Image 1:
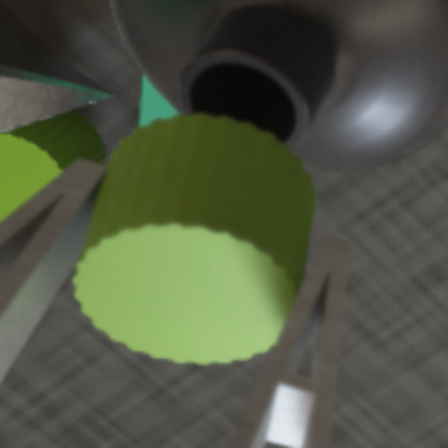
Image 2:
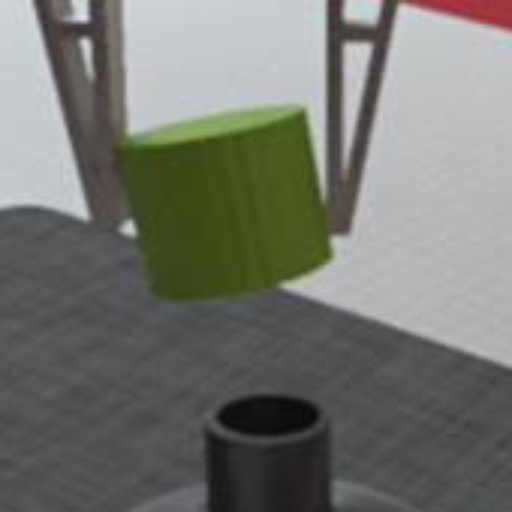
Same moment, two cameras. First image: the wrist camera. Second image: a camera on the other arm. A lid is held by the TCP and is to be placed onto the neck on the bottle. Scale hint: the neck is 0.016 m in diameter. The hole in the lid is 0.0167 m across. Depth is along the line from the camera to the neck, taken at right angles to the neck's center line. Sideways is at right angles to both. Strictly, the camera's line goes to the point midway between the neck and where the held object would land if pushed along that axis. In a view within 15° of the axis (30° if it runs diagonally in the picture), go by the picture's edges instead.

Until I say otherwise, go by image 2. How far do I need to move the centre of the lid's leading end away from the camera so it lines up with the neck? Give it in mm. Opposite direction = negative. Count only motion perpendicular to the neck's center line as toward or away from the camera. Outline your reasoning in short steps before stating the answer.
Image 2: leading end at [241, 272], neck at [268, 415]
Image 1: leading end at [214, 187], neck at [243, 107]
Let g be the gap along the axis, d the offset away from image 2's camera, and s the offset to the right in image 2
s ≈ -2.9 mm
In image 2 it looks 16.6 mm out along the axis: 0.91 g + 0.41 d = 16.6
In image 1 it looks 9.5 mm out along the axis: 0.62 g + 0.73 d + 0.28 s = 9.5
Solving: g = 19.2 mm, d = -2.2 mm
=> 2.2
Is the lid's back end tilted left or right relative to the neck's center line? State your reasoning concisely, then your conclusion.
Leading end at [241, 272]
10 mm back along its center line: [224, 187]
If it were straight, that would be at [240, 188]
The difference has a component of 16.0 px left
At about 8.87 px/mm, that's 16.0 / 8.87 = 1.8 mm
Its back end leans asin(1.8 / 10) = 10° that way, so its leading end points right
=> left
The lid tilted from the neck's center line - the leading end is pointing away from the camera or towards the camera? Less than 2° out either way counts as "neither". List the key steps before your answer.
Leading end at [241, 272]
10 mm back along its center line: [224, 187]
If it were straight, that would be at [240, 188]
The difference has a component of 2.0 px away from the camera
At about 2.22 px/mm, that's 2.0 / 2.22 = 0.9 mm
Its back end leans asin(0.9 / 10) = 5° that way, so its leading end points towards the camera
=> towards
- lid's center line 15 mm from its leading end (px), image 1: [193, 282]
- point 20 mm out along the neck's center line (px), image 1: [185, 199]
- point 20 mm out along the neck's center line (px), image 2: [266, 260]
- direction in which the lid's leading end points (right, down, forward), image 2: [0.17, 0.94, 0.30]
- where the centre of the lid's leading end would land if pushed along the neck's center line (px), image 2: [245, 423]
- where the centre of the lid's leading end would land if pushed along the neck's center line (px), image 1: [267, 100]
